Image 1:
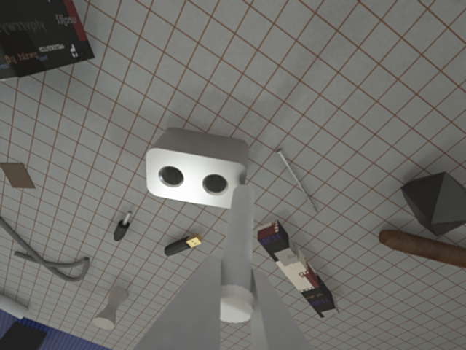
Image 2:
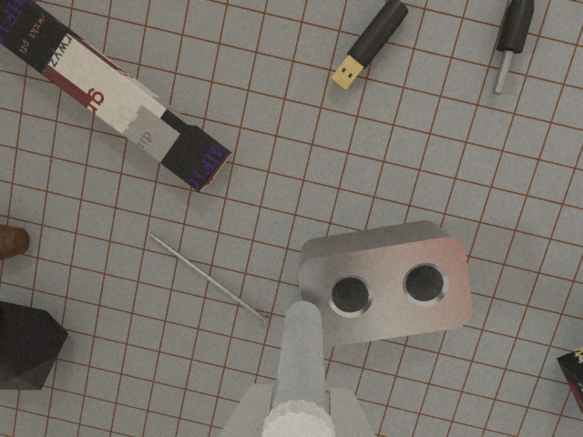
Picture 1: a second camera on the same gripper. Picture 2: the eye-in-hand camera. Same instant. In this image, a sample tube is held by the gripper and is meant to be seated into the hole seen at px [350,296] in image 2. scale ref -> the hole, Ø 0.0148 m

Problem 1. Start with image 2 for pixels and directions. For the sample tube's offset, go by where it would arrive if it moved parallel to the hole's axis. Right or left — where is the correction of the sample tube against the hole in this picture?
Right
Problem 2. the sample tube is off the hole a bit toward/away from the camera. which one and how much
away, 4 mm
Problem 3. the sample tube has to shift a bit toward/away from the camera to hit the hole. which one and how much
toward, 4 mm
